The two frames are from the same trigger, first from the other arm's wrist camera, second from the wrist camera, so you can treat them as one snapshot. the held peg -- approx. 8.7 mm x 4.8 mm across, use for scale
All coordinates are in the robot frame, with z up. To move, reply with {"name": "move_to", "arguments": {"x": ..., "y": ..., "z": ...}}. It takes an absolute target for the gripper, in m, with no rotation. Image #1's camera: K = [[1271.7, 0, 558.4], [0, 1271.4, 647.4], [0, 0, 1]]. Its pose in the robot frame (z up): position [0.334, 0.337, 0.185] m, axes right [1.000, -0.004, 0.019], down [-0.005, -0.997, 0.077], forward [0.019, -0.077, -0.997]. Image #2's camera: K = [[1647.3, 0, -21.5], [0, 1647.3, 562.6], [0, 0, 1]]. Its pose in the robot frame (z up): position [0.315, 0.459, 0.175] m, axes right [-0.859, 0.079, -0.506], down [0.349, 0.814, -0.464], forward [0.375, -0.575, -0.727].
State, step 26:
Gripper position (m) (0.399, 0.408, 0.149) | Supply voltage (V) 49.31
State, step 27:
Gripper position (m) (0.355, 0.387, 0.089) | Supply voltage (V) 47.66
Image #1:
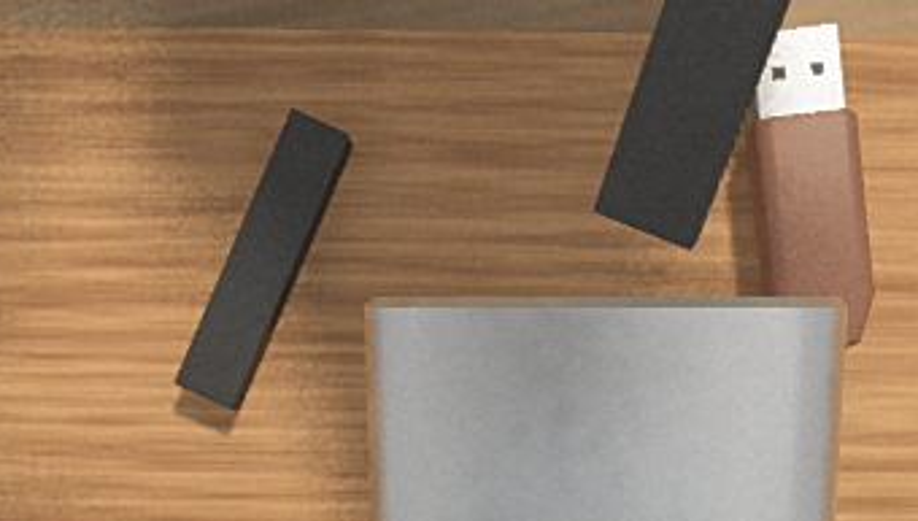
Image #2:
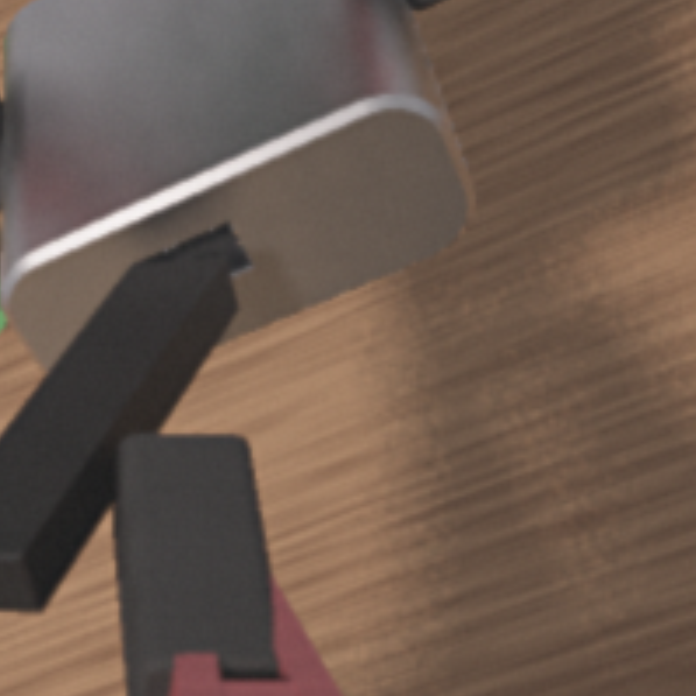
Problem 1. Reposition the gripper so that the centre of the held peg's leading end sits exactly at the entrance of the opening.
{"name": "move_to", "arguments": {"x": 0.355, "y": 0.382, "z": 0.086}}
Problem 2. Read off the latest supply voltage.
47.66 V
